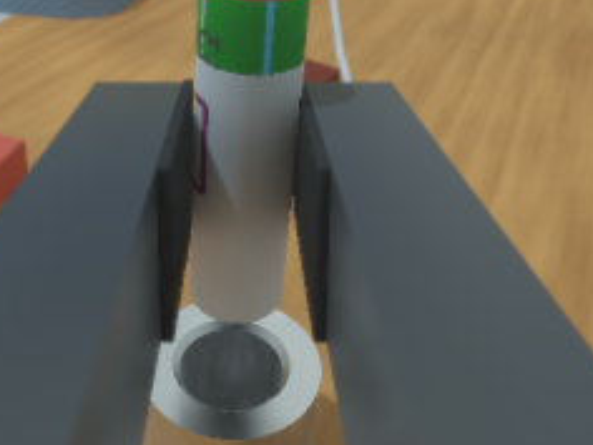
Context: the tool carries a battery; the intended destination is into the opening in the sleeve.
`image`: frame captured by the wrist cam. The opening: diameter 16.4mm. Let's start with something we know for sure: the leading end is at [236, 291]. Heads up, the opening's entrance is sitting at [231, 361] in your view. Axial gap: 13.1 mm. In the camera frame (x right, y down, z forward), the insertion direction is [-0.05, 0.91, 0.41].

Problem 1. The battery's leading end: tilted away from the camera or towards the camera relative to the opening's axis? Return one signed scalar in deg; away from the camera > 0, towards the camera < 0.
0
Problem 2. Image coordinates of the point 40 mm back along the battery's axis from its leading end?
[250, 51]
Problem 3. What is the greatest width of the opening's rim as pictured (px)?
103 px
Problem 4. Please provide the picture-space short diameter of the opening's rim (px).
80 px
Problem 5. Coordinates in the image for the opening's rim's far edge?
[233, 324]
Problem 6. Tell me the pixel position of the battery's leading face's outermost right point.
[282, 294]
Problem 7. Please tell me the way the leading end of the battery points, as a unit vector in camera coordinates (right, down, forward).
[-0.05, 0.91, 0.41]
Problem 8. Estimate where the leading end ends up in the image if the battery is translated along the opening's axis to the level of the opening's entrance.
[232, 356]
